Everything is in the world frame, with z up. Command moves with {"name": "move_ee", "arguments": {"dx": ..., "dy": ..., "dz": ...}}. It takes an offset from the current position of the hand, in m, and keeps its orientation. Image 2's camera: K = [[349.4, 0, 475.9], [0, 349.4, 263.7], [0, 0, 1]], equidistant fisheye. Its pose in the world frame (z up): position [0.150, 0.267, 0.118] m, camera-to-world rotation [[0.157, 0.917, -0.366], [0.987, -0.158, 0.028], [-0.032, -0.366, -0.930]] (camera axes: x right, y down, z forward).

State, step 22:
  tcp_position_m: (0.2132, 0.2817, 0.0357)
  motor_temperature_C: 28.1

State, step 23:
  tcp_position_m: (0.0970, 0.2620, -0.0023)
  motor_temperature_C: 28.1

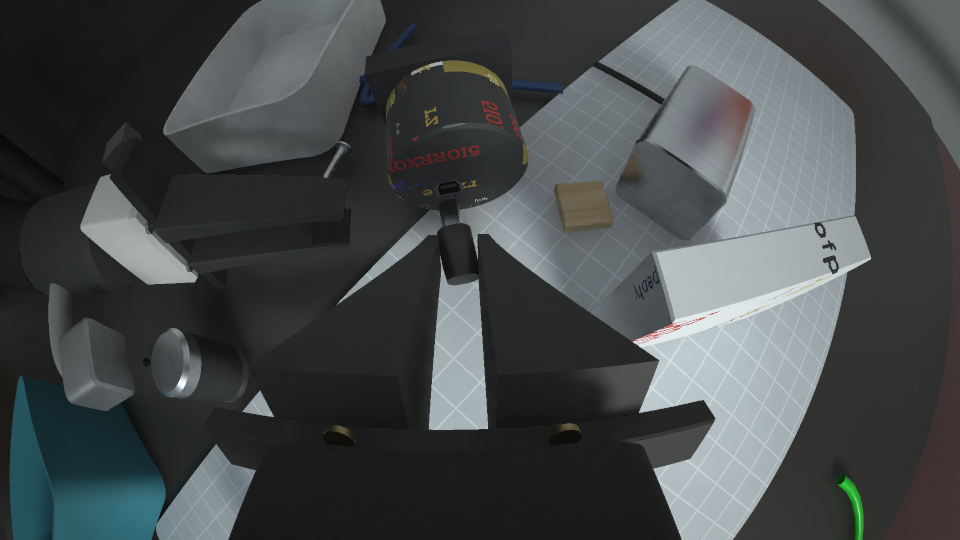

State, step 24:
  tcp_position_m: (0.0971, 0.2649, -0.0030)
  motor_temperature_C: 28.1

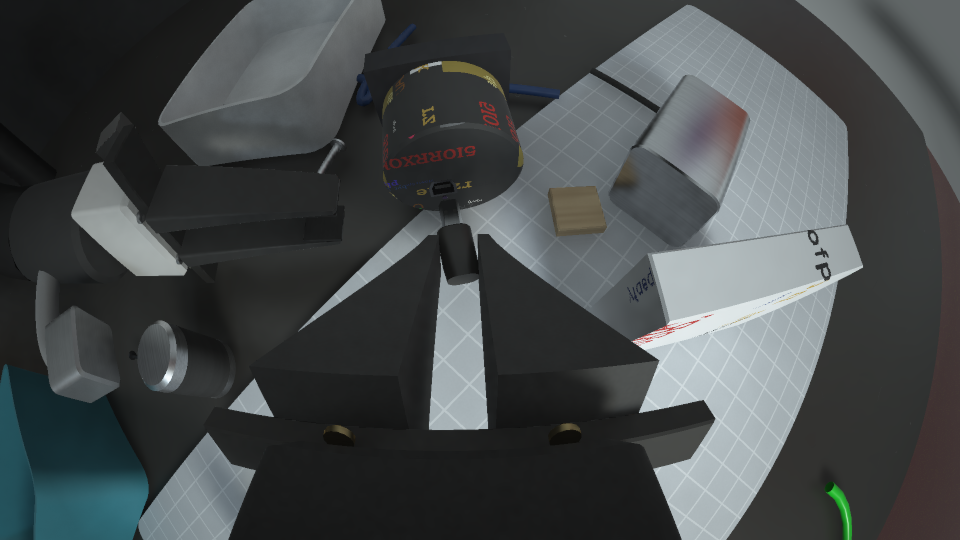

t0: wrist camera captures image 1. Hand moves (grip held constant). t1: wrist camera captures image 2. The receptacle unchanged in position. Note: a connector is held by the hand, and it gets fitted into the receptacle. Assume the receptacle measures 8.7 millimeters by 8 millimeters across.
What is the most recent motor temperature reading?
28.1 C
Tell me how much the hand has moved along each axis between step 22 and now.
(-0.1161, -0.0168, -0.0387)
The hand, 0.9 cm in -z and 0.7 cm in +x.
{"name": "move_ee", "arguments": {"dx": 0.0070, "dy": 0.0000, "dz": -0.0090}}
